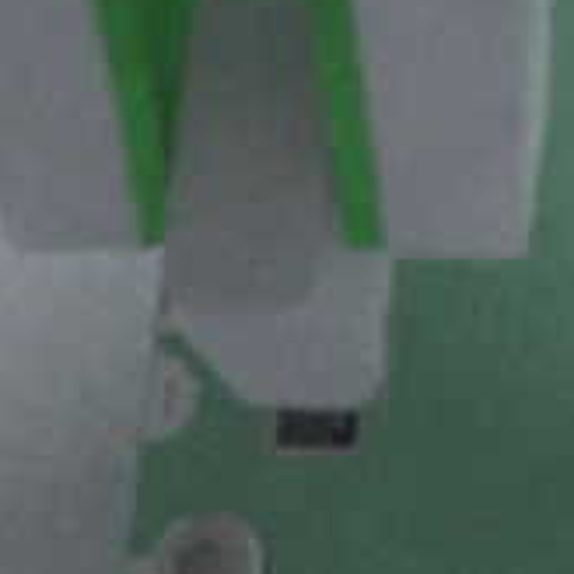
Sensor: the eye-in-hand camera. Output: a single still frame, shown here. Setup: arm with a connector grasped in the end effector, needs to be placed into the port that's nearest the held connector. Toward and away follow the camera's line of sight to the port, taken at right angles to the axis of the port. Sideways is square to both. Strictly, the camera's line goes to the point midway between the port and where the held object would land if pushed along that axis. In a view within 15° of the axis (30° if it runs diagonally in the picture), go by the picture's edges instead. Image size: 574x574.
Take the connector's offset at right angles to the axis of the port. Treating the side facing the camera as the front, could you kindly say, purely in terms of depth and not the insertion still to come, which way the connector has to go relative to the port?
Toward the back
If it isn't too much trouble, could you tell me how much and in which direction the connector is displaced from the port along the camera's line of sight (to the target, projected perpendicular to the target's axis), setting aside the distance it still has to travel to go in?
3.6 mm toward the camera
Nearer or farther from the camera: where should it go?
farther
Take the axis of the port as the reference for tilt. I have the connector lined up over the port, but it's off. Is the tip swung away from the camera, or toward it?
Away from the camera.
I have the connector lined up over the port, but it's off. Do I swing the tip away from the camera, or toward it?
Toward the camera.
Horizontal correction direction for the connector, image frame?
left
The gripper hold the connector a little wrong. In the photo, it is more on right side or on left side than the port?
Right side
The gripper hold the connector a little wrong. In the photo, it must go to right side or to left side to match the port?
Left side
